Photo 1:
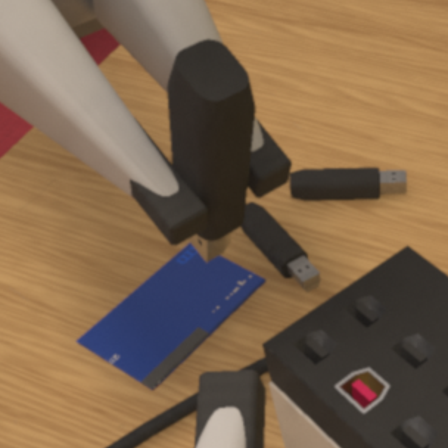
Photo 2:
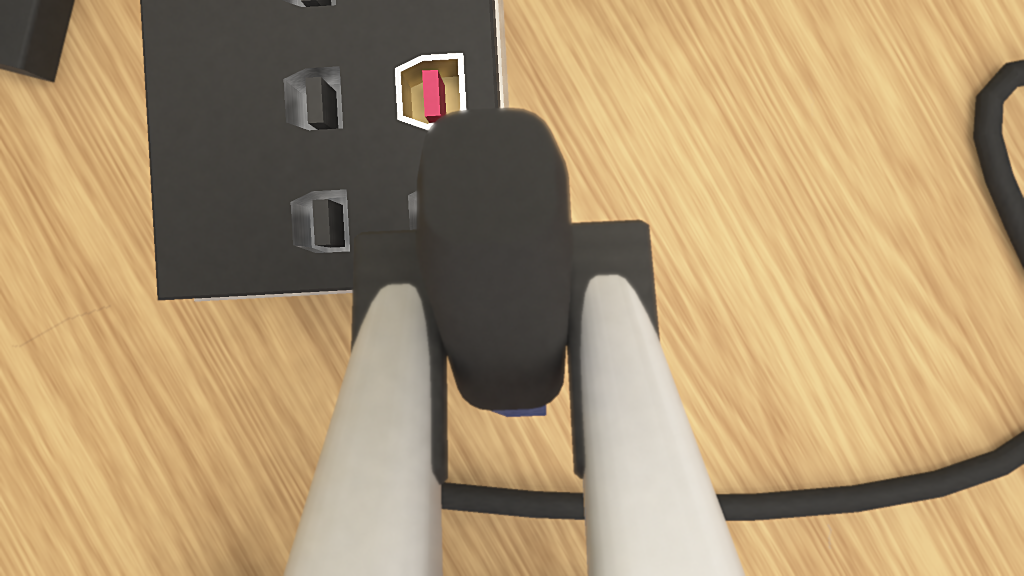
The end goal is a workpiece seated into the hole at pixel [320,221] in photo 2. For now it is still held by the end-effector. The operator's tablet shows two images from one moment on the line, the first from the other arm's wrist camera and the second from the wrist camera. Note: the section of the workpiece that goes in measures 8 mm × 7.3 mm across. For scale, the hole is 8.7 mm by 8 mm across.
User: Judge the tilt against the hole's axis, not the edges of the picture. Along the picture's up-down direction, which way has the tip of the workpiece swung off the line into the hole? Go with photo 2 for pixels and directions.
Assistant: Downward
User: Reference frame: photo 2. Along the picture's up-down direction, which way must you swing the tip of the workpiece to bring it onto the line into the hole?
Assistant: Upward
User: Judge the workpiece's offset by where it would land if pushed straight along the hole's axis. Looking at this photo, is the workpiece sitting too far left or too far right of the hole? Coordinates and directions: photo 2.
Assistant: It's sitting too far right.
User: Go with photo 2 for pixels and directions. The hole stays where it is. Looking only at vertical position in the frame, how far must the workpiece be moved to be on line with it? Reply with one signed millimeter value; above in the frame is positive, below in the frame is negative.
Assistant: +19.8 mm
